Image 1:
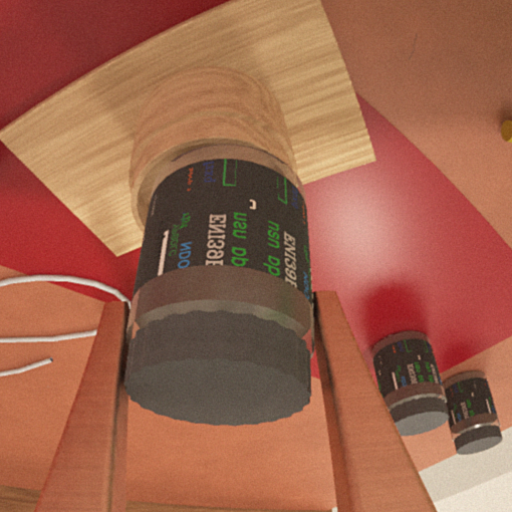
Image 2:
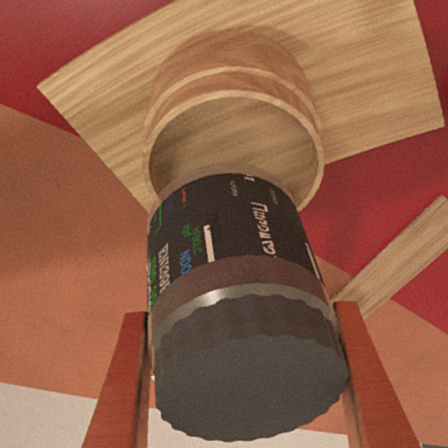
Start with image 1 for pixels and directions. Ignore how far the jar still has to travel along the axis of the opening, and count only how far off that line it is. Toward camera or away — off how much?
13.6 mm toward the camera.

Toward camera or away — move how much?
13.6 mm away from the camera.

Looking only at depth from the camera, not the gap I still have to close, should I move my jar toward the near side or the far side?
Toward the far side.

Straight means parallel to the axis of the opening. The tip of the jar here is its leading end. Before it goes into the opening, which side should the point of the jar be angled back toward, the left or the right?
It should be angled back toward the left.

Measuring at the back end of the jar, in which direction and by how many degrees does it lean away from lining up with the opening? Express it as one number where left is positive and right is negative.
+5.7°

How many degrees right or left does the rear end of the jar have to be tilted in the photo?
5.7° right.

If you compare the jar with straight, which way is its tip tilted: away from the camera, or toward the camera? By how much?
Toward the camera, 4.8 degrees

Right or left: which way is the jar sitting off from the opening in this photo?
right

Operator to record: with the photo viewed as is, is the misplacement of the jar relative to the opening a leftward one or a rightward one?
Rightward
